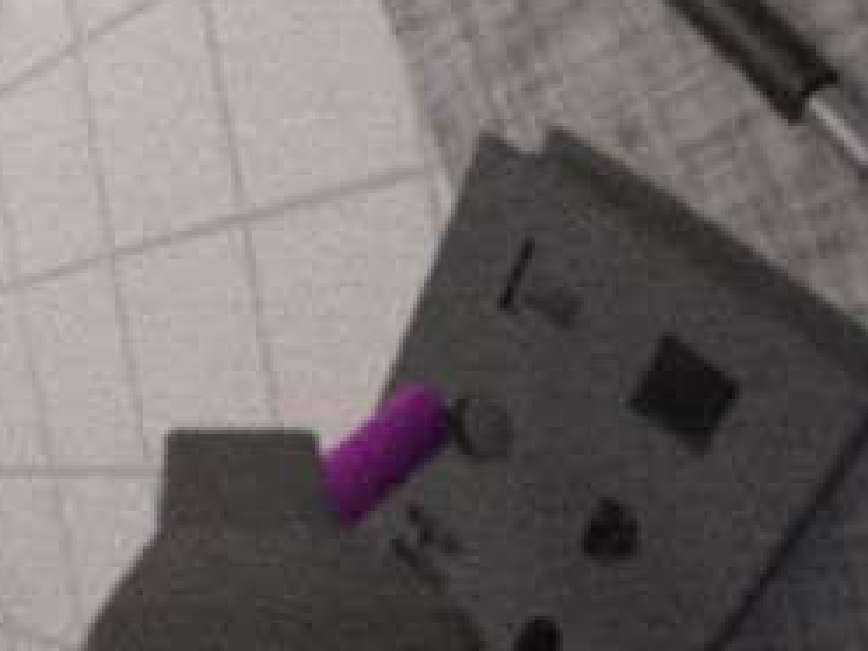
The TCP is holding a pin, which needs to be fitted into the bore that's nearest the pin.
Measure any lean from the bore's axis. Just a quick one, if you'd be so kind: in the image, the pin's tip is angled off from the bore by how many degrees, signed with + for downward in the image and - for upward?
-13°
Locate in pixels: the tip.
(426, 417)
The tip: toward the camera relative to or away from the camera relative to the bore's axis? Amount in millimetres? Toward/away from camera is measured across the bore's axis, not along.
Toward, 4 mm
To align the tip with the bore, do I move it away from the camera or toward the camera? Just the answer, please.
Away
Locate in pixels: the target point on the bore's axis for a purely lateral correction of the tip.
(418, 458)
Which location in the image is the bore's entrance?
(481, 430)
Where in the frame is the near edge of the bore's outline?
(510, 418)
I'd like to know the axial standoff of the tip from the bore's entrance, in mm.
15 mm
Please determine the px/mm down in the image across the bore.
6.9
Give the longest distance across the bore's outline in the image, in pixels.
78 px
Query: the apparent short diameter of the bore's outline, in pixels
60 px
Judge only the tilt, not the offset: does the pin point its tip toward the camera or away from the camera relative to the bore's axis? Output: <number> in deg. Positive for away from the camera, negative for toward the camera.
-6
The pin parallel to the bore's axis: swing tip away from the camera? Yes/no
Yes
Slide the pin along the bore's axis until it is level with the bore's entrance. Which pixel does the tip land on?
(489, 391)
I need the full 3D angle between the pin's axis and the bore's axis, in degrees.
14°
